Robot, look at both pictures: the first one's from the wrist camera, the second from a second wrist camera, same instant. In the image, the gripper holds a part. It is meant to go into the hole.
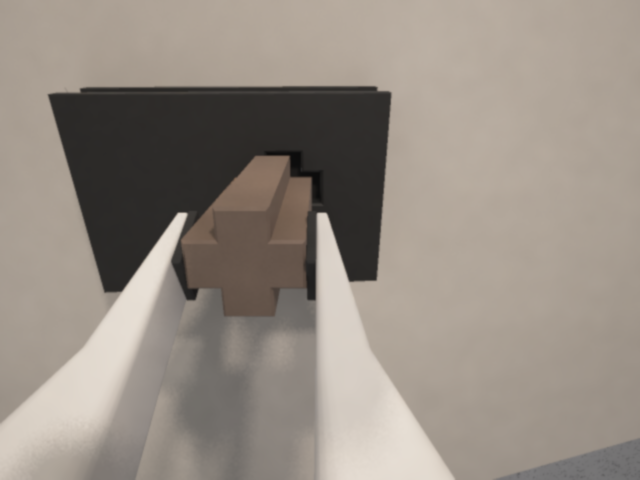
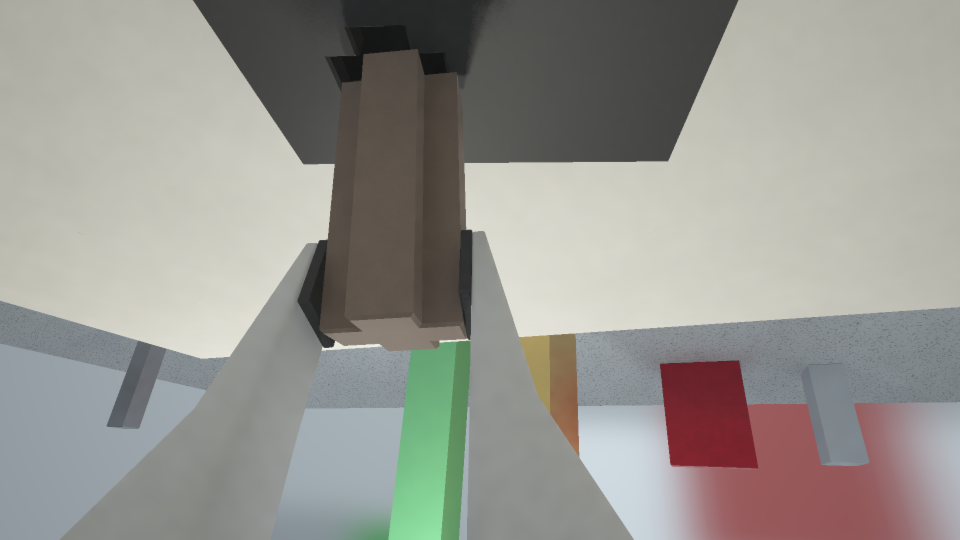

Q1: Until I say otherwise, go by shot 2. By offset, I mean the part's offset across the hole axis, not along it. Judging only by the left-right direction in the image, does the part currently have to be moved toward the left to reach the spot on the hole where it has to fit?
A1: Yes
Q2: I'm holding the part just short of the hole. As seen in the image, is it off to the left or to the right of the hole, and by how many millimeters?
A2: To the right, 3.9 mm
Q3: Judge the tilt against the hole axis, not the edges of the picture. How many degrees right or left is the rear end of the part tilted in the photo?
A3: 6.0° right.
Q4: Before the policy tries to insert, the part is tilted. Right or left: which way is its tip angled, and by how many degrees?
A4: Left, 6.0 degrees
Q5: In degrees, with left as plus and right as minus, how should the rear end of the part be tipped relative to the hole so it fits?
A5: +6.0°
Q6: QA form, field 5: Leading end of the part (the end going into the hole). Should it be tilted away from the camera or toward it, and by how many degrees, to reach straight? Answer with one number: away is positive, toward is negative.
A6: 1.6°
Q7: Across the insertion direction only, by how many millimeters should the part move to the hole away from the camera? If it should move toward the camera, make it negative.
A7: +1.2 mm
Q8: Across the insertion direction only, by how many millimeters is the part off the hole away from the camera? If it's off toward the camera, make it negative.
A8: -1.2 mm
